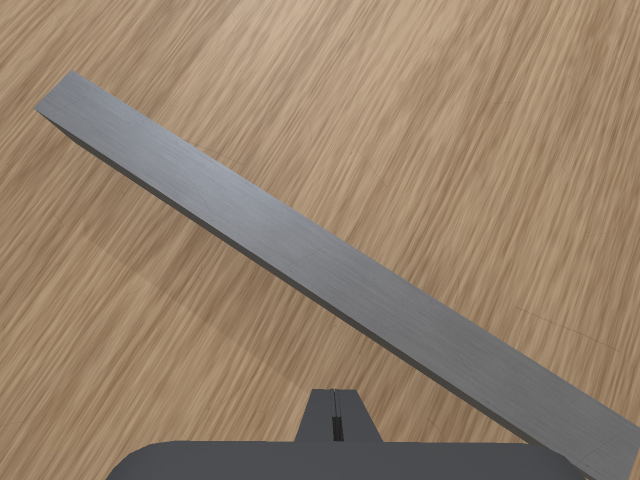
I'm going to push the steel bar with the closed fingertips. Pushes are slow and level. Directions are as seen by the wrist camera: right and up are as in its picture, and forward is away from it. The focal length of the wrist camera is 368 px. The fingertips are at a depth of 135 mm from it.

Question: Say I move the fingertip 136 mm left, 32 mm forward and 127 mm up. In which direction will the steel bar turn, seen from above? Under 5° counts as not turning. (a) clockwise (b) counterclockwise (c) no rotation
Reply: c
